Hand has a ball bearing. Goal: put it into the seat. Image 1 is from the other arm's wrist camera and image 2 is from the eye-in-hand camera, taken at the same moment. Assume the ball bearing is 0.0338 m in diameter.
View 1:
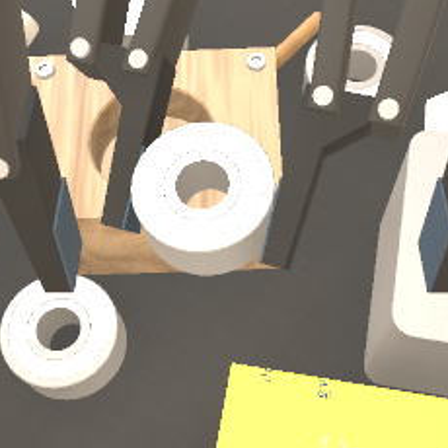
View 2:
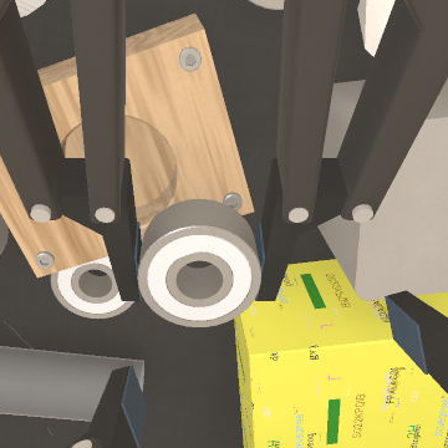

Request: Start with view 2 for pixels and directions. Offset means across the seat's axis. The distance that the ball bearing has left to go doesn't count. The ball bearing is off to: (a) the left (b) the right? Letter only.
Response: b

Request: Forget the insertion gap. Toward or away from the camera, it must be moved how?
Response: Toward the camera

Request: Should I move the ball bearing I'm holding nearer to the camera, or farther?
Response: I should move it nearer.

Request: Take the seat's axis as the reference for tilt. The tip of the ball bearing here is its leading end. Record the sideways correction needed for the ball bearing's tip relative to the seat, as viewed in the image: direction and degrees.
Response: Left, 2.4°

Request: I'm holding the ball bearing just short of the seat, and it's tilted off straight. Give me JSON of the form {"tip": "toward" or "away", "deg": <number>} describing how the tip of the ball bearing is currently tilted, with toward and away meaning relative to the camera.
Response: {"tip": "toward", "deg": 2.4}
